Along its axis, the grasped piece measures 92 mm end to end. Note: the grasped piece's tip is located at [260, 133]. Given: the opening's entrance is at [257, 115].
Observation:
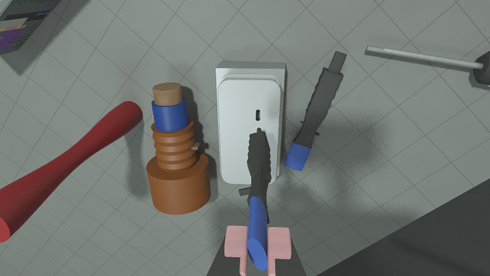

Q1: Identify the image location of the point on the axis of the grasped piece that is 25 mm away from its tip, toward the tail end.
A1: [259, 154]

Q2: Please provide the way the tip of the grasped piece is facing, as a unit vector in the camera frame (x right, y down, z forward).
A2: [0.05, -0.45, 0.89]

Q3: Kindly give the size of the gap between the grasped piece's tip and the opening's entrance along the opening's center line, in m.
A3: 0.0166

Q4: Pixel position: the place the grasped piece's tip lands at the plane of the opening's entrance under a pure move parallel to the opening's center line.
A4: [260, 121]

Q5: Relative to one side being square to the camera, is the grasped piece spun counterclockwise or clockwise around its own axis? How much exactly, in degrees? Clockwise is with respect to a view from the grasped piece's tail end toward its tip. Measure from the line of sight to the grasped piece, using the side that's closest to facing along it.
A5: 16 degrees counterclockwise

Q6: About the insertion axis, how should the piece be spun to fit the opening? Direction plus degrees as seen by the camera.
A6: CW 16°

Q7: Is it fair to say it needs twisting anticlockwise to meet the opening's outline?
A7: No

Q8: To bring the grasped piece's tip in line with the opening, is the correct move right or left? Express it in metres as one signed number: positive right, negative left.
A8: -0.0017

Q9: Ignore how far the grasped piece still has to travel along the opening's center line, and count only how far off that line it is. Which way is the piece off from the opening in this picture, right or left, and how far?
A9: Right, 1.7 mm

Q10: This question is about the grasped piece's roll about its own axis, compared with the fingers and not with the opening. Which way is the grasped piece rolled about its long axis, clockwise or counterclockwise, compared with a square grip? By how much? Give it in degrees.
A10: 16 degrees counterclockwise

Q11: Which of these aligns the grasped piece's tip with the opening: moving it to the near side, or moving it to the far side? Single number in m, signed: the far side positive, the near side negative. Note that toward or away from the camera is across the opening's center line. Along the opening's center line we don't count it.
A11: -0.0044

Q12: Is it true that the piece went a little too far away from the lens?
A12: Yes
